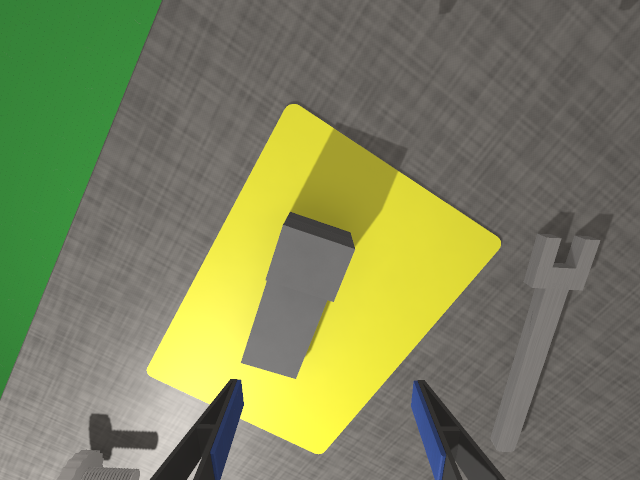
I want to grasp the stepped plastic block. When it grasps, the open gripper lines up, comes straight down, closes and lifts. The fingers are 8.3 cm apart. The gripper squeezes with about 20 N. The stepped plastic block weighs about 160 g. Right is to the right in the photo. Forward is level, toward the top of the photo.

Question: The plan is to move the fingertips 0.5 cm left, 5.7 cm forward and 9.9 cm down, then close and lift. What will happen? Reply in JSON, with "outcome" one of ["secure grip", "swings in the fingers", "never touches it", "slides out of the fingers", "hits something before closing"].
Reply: {"outcome": "slides out of the fingers"}

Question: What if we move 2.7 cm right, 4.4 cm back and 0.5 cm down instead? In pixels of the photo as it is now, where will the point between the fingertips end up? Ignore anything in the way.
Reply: (375, 450)

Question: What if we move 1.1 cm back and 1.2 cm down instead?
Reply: (326, 390)

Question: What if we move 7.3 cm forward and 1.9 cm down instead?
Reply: (327, 238)

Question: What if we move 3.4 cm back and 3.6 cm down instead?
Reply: (326, 390)
